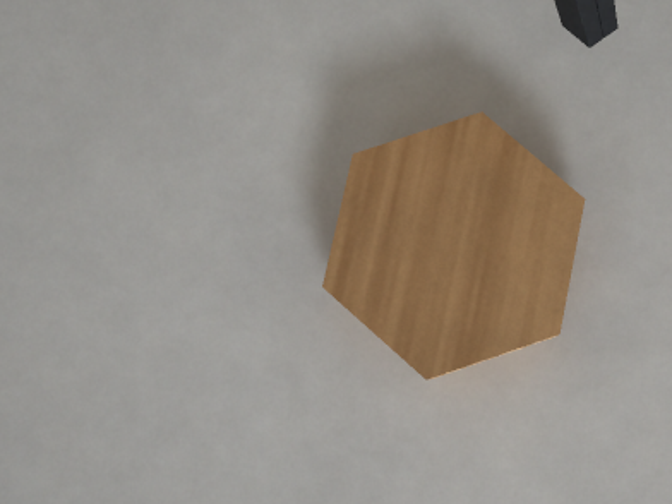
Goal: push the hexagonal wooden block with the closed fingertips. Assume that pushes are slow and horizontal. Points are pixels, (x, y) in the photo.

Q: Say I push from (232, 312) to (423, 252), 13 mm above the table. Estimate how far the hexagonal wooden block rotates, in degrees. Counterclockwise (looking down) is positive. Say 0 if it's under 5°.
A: 0
